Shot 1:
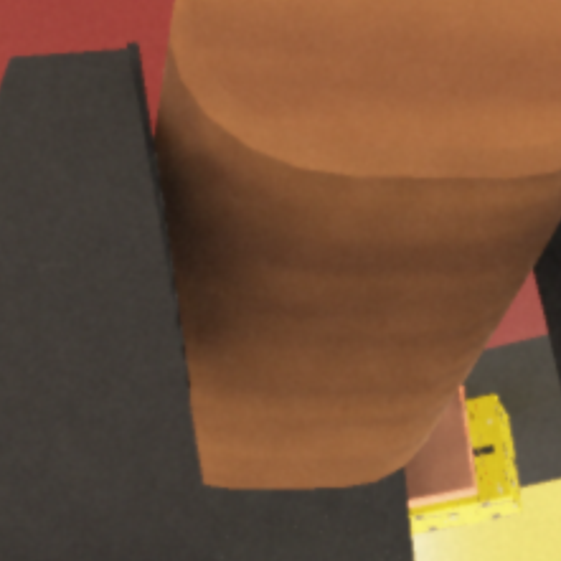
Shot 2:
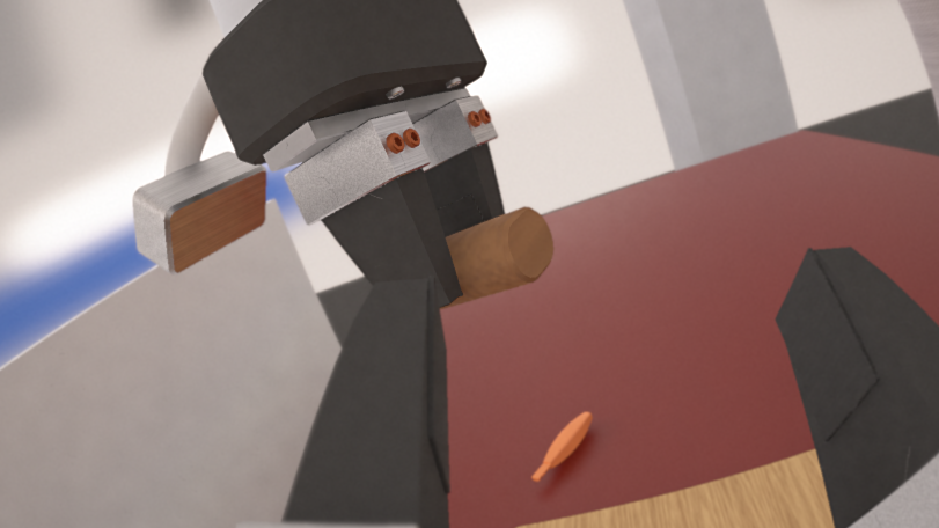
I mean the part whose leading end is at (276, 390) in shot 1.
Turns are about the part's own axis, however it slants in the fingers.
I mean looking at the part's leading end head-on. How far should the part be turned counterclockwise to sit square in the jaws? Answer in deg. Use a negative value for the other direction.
-4.9
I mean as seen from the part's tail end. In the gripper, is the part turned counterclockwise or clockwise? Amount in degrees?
Clockwise, 4.9 degrees
